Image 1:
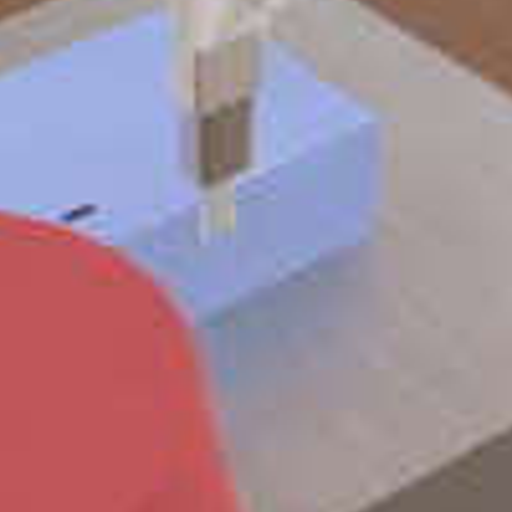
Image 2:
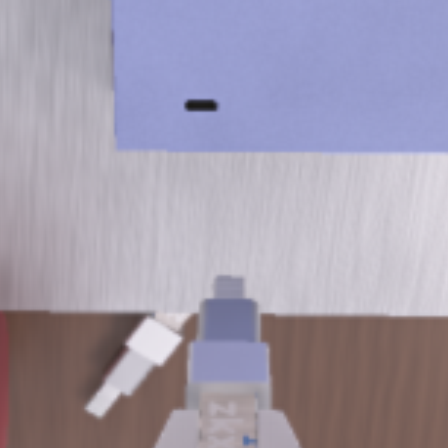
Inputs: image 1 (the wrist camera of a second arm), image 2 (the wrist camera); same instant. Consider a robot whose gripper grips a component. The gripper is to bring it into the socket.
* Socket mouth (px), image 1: (78, 213)
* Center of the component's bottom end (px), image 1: (215, 231)
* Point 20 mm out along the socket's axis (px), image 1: (73, 102)
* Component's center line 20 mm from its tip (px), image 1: (216, 111)
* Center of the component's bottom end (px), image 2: (229, 279)
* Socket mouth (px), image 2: (201, 105)
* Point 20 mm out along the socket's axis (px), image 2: (197, 152)
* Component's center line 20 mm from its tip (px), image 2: (228, 348)
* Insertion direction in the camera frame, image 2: [0.03, -0.36, 0.93]
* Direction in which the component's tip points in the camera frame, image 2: [0.03, -0.36, 0.93]
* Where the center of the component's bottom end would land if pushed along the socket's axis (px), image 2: (229, 248)
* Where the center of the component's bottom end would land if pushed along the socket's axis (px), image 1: (214, 292)
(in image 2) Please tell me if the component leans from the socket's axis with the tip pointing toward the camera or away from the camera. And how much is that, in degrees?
0°
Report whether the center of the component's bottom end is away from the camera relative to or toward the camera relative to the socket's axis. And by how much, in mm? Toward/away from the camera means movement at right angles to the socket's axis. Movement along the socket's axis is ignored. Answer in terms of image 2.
26 mm away
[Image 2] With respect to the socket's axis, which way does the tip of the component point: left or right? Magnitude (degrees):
0°
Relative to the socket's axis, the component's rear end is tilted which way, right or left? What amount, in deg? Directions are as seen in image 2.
0°
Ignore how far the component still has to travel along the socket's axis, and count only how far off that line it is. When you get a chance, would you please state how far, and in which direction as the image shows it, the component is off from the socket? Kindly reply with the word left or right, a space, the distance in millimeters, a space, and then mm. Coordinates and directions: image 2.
right 6 mm
